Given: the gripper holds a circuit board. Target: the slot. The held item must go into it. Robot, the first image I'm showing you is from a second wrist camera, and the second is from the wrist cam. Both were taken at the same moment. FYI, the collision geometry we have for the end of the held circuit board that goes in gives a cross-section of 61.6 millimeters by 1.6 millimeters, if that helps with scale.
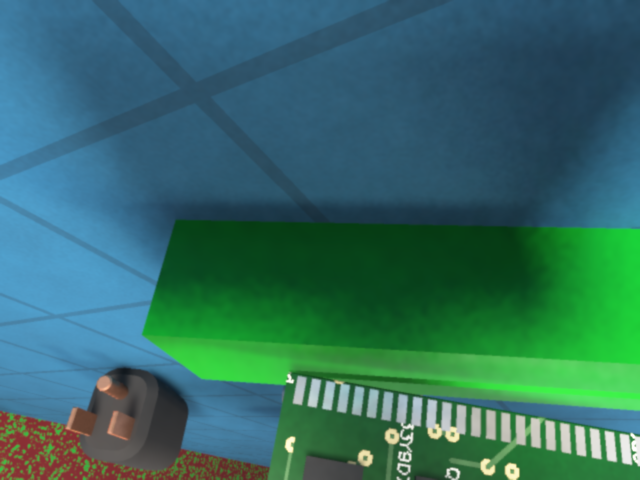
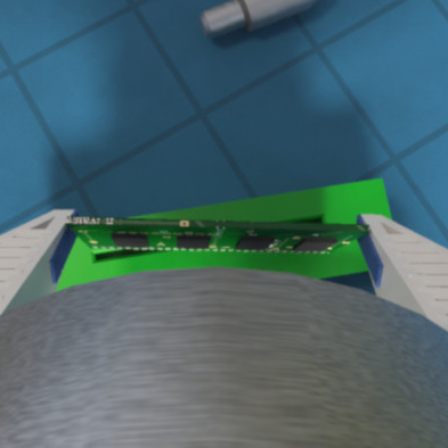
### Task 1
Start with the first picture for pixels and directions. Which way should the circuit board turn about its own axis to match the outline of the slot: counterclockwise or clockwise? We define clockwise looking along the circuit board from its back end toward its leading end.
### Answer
Counterclockwise
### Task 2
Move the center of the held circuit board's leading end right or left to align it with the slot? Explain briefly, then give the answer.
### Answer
Leading end at (509, 411), slot at (501, 387)
Gap along the axis ≈ 4.0 mm
Pushed straight in, it lands at (506, 382)
Its miss has a component of 5.3 px right
Scale that way ≈ 7.38 px/mm
Offset = 5.3 / 7.38 = 0.7 mm
Answer: Left
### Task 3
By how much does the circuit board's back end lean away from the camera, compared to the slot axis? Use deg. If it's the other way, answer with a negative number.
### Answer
+2
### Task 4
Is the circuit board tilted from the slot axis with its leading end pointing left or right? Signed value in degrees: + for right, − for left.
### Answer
+5
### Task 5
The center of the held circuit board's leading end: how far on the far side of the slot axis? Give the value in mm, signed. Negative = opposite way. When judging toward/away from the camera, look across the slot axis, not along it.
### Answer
-2.9
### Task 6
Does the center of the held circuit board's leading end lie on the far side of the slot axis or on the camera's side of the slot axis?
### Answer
Camera's side
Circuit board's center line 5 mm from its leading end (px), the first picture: (509, 451)
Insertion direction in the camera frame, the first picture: [0.10, -0.86, 0.49]
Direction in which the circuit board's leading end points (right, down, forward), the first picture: [0.16, -0.88, 0.44]
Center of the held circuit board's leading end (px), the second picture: (211, 248)
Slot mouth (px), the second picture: (210, 238)
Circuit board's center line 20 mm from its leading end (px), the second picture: (216, 234)
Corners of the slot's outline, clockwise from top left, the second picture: (96, 252), (319, 217), (321, 224), (97, 260)
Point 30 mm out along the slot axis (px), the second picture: (209, 223)
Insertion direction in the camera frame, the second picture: [-0.03, 0.23, 0.97]
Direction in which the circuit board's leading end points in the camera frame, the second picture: [-0.09, 0.28, 0.95]
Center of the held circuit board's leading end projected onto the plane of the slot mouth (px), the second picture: (211, 249)
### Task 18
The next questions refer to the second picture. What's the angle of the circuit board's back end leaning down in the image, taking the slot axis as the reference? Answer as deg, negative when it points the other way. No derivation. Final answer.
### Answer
-3
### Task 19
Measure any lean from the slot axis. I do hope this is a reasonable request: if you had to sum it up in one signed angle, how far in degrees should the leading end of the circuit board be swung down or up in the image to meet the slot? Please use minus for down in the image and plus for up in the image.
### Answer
+3°
